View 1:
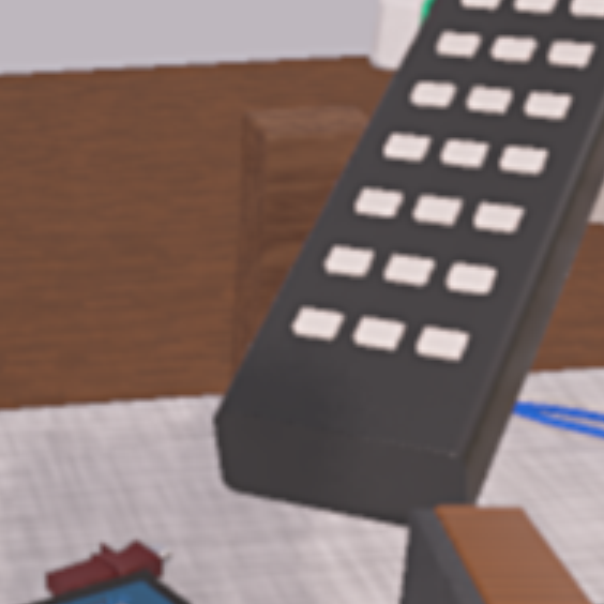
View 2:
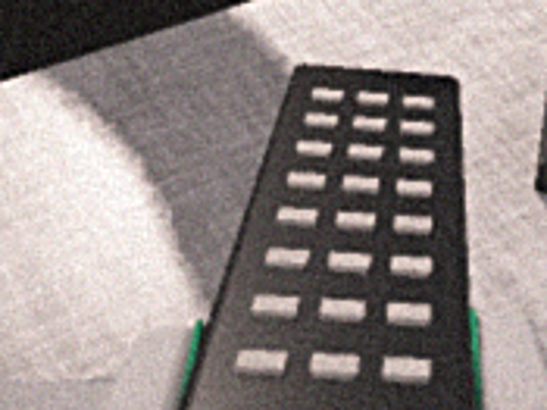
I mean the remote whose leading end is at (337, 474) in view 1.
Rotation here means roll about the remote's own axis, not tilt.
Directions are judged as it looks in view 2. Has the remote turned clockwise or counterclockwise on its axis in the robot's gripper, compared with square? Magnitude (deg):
Clockwise, 6.6°
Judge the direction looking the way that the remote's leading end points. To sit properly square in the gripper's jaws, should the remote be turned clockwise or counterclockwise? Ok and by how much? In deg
Counterclockwise, 6.6°
